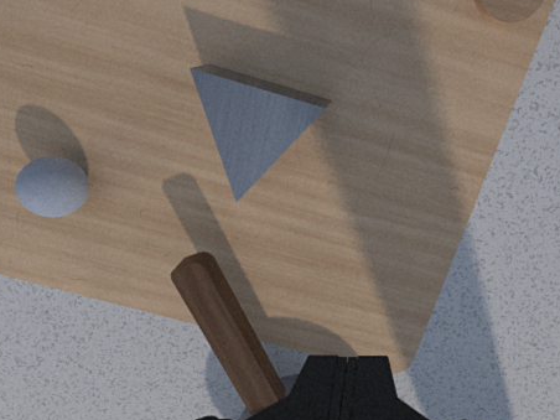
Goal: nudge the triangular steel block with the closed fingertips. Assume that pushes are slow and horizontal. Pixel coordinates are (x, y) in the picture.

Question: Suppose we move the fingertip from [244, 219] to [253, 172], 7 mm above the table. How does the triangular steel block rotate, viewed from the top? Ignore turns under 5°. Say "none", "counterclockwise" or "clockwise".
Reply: none
